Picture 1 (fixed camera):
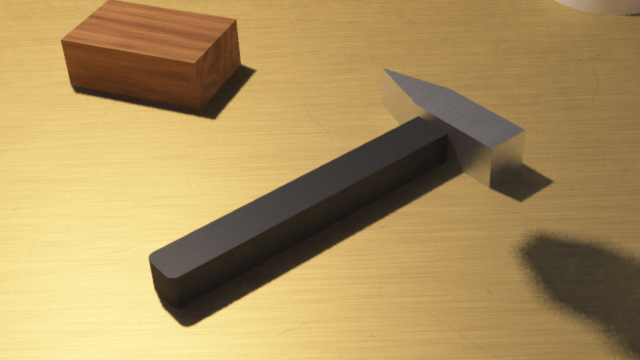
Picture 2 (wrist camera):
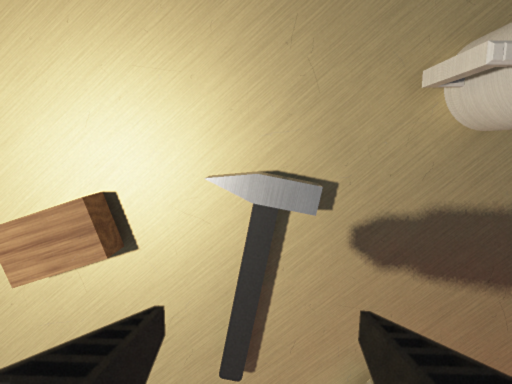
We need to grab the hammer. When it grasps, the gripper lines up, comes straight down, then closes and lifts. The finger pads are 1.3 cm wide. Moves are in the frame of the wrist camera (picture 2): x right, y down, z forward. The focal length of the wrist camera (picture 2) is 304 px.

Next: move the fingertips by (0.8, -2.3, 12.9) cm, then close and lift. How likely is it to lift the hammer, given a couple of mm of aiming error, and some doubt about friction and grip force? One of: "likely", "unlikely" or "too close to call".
too close to call
